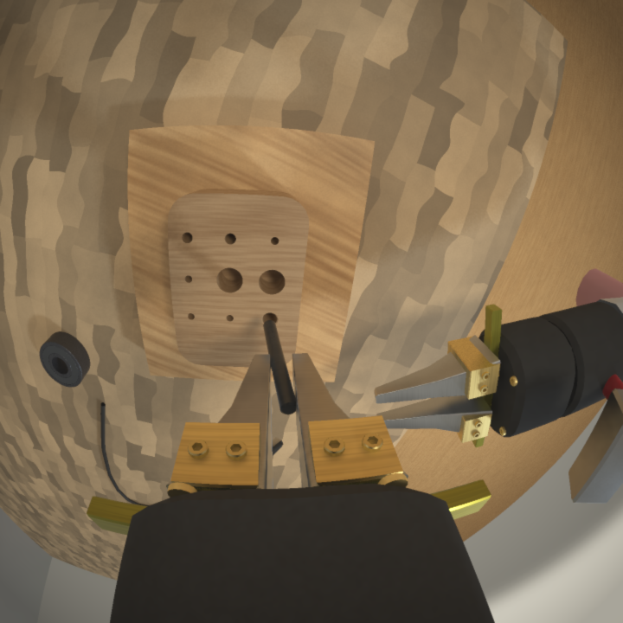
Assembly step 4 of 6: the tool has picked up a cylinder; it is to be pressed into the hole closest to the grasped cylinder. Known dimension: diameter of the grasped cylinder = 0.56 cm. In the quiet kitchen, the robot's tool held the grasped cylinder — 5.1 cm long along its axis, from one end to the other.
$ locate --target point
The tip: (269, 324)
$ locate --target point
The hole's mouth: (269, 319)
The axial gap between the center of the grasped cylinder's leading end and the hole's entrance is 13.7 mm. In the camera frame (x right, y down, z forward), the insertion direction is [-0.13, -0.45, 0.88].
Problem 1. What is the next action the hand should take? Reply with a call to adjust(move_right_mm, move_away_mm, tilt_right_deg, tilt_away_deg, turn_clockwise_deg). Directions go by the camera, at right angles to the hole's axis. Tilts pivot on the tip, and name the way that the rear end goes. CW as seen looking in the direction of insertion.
adjust(0.2, 4.9, -6, -2, 0)

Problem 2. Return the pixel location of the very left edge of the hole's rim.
(262, 319)

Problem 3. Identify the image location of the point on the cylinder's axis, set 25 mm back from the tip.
(277, 359)

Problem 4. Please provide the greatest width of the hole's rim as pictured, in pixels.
15 px

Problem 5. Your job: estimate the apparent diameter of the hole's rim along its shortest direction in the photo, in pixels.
13 px

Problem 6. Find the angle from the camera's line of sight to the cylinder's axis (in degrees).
32°

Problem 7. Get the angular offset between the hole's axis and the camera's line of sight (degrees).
29°

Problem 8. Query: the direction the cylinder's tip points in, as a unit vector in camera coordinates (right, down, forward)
[-0.23, -0.48, 0.85]

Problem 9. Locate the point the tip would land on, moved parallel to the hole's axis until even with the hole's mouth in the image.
(269, 310)

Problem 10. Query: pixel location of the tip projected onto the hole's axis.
(270, 334)

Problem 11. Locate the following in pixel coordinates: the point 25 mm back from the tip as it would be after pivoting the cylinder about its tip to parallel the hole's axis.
(270, 357)
